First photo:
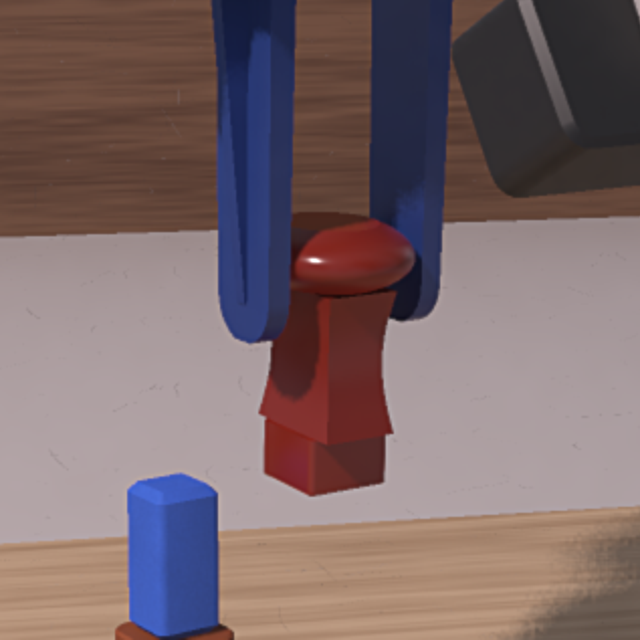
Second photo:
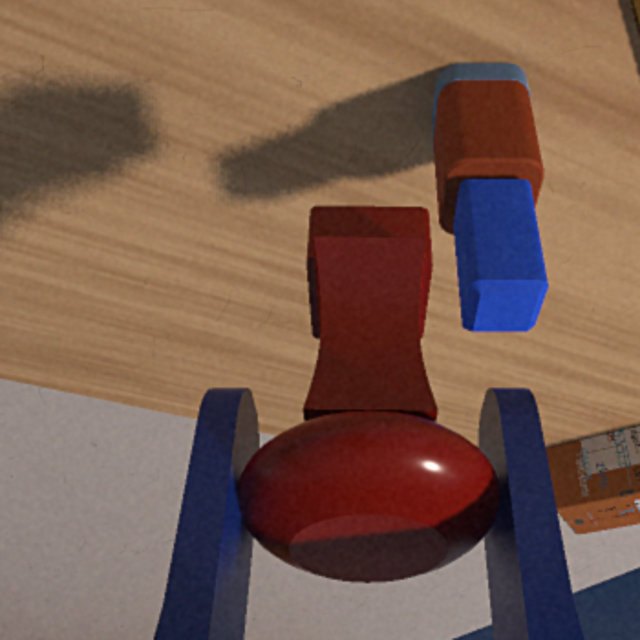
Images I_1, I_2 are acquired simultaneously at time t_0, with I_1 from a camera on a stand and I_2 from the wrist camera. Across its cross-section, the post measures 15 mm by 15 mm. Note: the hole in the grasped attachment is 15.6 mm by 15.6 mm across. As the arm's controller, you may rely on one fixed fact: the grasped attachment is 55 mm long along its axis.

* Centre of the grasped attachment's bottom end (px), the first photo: (323, 478)
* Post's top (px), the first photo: (172, 482)
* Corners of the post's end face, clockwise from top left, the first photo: (136, 480), (181, 472), (208, 484), (162, 492)
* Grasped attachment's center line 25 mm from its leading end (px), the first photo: (325, 361)
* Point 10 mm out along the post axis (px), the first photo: (171, 435)
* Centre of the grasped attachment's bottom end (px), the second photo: (368, 250)
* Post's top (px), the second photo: (504, 314)
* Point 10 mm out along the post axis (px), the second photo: (509, 356)
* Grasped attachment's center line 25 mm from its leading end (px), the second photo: (368, 367)
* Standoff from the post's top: 0.6 mm
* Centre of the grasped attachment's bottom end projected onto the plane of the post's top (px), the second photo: (368, 248)
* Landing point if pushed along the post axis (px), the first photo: (323, 480)
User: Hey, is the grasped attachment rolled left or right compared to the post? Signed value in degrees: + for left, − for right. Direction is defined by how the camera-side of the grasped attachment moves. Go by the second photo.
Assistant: -1
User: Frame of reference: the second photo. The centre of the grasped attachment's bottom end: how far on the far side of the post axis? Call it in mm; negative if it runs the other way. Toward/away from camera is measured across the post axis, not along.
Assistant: -21.1
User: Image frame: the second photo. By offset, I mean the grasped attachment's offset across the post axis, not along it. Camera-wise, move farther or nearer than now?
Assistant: Farther
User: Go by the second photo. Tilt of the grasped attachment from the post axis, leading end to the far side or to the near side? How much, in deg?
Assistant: 2° to the far side
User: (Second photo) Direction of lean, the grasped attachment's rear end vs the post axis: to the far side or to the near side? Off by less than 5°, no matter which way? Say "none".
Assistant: none
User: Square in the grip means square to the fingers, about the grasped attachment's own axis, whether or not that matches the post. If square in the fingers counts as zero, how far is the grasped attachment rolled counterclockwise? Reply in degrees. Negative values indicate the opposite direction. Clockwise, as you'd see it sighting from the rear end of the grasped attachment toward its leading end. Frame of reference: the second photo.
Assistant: -1
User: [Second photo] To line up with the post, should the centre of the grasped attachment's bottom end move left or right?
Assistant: Right
